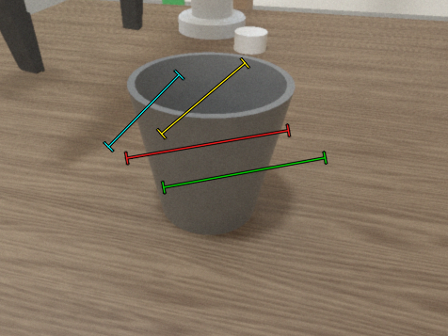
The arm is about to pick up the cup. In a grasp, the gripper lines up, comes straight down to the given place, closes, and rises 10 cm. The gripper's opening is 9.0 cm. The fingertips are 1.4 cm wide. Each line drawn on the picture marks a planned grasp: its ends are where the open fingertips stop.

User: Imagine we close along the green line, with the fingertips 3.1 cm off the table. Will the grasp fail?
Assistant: Yes
